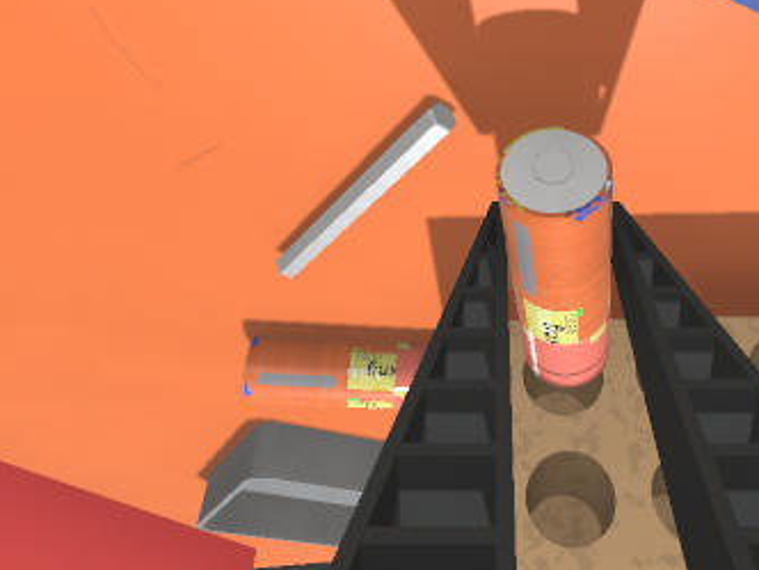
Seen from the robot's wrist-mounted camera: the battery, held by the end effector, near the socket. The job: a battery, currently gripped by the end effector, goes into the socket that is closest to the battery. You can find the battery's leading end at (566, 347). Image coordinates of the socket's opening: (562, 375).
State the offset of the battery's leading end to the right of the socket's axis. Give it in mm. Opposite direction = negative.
+0.1

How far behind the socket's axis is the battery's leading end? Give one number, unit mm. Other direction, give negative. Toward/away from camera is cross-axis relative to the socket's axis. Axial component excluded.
-0.1

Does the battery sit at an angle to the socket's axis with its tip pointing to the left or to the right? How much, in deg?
right, 4°

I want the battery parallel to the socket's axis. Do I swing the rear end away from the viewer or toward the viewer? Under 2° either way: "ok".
ok

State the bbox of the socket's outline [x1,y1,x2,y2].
[522, 337, 603, 415]

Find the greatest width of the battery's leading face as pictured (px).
85 px

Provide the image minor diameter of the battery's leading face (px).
79 px

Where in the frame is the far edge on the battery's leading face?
(570, 309)

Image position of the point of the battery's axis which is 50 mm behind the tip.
(558, 233)

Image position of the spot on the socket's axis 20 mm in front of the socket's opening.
(566, 341)

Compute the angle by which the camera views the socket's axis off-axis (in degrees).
23°

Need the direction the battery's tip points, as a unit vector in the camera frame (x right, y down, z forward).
[0.10, 0.67, 0.74]

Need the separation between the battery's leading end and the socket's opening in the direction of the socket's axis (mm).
17.1 mm

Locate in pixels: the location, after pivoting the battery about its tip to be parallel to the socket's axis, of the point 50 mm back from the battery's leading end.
(577, 236)

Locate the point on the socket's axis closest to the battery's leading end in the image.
(565, 347)

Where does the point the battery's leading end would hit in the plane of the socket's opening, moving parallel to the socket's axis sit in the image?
(563, 375)
